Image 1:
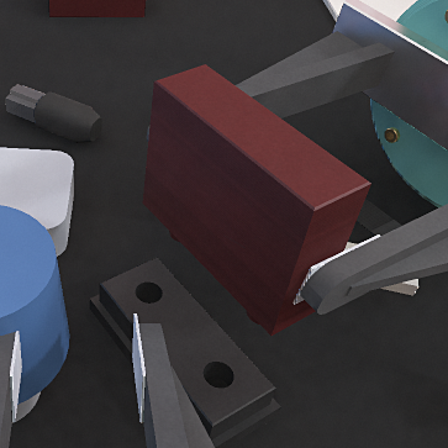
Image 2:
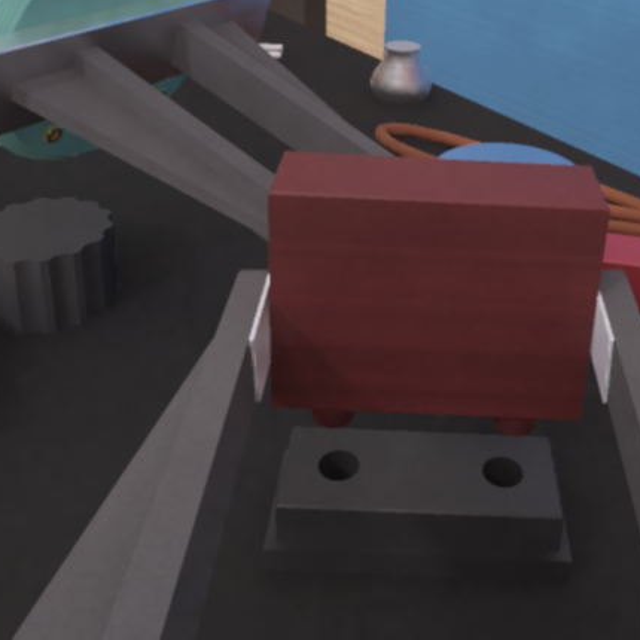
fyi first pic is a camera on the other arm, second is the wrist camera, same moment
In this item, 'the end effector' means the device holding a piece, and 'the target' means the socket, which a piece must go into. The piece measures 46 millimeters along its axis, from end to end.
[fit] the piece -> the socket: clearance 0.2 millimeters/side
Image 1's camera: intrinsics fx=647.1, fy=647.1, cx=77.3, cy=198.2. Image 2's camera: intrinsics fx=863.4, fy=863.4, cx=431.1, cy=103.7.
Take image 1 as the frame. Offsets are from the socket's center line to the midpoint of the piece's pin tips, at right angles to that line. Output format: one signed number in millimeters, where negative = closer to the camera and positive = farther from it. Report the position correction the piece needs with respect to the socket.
-6.5
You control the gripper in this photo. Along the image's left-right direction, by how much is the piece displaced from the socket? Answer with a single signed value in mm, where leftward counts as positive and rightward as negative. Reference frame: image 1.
-6.5 mm
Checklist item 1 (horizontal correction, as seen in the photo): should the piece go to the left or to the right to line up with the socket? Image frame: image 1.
Left
